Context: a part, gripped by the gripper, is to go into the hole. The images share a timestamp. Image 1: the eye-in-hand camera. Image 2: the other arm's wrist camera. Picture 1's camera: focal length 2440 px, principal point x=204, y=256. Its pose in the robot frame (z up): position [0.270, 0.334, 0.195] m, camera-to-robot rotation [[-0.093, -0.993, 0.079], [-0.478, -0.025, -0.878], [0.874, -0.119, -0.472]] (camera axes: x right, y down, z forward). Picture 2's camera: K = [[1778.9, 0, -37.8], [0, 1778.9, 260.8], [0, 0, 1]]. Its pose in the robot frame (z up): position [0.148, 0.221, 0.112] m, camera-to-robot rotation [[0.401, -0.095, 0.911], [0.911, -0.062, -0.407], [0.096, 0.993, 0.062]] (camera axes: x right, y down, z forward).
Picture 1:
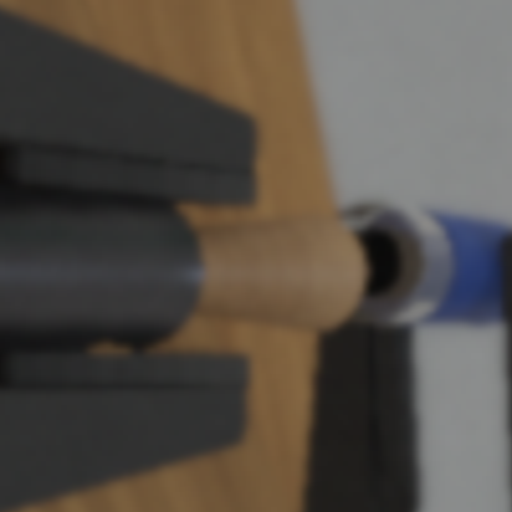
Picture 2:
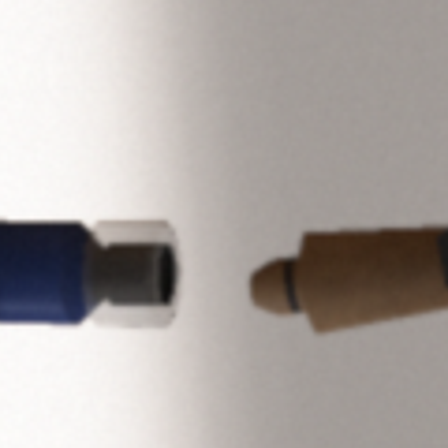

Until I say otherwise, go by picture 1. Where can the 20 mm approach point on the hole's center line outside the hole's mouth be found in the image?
x=258, y=251
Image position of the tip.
x=346, y=272
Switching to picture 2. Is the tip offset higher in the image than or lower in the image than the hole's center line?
lower
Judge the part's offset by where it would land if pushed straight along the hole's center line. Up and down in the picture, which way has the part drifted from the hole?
Down
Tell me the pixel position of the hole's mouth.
x=167, y=274
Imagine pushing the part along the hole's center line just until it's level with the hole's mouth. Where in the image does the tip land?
x=164, y=288
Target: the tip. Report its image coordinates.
x=254, y=290
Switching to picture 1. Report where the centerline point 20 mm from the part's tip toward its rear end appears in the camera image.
x=187, y=271
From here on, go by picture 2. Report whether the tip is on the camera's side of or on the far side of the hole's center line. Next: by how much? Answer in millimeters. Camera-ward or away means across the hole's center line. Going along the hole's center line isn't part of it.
0.9 mm to the camera's side
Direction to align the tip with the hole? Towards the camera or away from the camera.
away
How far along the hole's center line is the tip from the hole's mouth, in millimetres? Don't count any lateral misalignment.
7.2 mm
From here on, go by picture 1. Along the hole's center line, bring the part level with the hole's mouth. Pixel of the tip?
x=382, y=275
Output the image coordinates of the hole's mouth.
x=368, y=262
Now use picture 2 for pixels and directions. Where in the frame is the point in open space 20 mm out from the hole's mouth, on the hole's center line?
x=425, y=280
